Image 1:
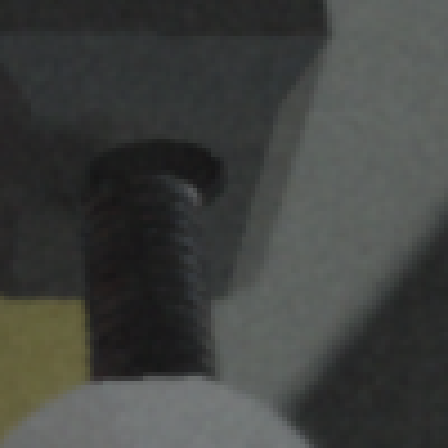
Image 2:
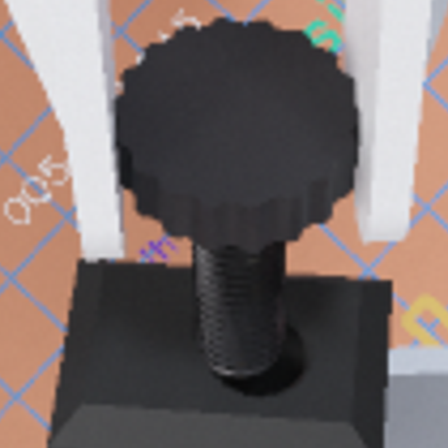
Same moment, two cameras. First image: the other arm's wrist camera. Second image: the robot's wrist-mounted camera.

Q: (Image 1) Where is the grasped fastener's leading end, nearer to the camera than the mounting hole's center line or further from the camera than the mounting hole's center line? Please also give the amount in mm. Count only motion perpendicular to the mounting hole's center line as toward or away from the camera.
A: 1.3 mm further
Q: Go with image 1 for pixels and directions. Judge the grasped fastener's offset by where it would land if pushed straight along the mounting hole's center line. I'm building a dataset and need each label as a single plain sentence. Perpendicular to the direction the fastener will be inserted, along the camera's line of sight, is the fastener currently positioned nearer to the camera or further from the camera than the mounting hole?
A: It is positioned further from the camera.
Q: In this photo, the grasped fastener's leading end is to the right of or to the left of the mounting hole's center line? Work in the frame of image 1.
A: left
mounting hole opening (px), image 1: (152,182)
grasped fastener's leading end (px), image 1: (138,201)
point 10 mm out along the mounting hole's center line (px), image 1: (169,370)
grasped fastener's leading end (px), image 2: (239,342)
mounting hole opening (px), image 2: (259,351)
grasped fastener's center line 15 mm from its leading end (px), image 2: (237,197)
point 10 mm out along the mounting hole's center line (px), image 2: (260,259)
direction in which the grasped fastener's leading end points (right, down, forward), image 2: [-0.02, 0.56, 0.83]
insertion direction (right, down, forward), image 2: [-0.02, 0.56, 0.83]
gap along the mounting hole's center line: 0.1 mm
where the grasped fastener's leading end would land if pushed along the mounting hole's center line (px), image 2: (239,343)
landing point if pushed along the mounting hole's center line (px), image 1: (138,198)
